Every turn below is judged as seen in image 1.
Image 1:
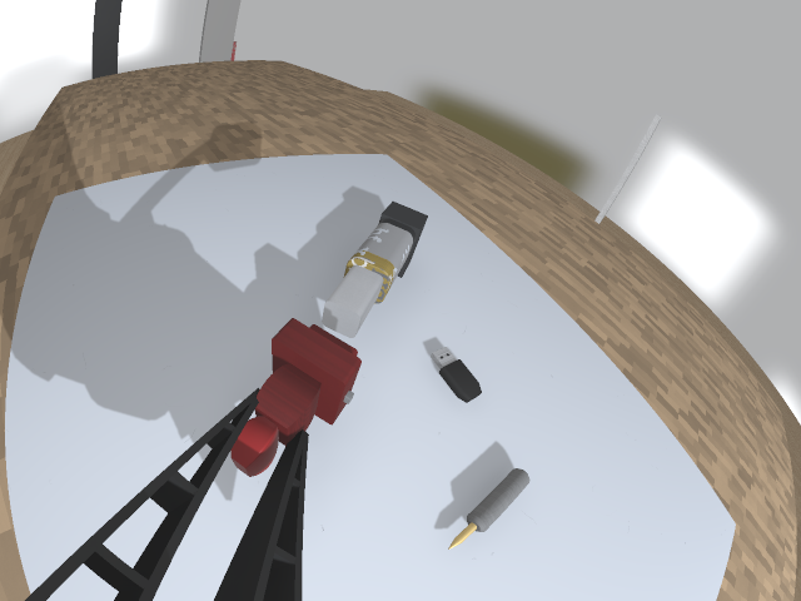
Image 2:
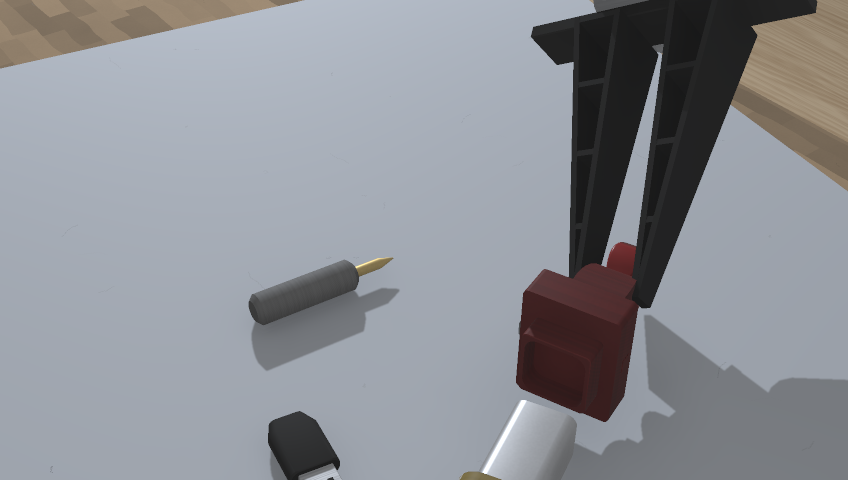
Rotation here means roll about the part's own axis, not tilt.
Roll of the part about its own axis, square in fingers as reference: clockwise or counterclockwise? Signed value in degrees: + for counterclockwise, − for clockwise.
27
